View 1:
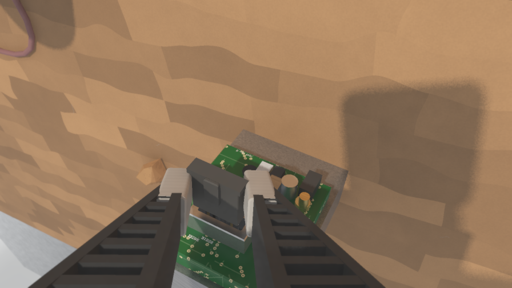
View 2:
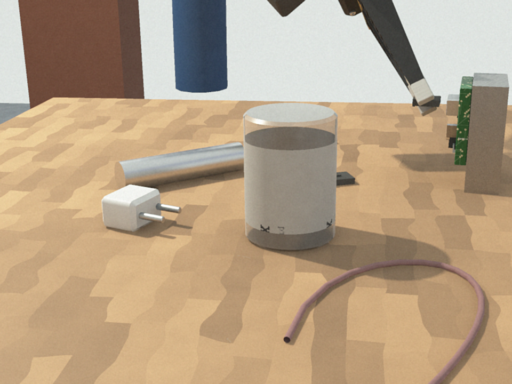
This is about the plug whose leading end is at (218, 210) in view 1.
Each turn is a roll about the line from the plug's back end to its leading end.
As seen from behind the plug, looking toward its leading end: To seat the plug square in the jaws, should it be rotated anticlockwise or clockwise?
anticlockwise
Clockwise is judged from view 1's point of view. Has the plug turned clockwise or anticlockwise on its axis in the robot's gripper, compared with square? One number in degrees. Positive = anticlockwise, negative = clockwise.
-30
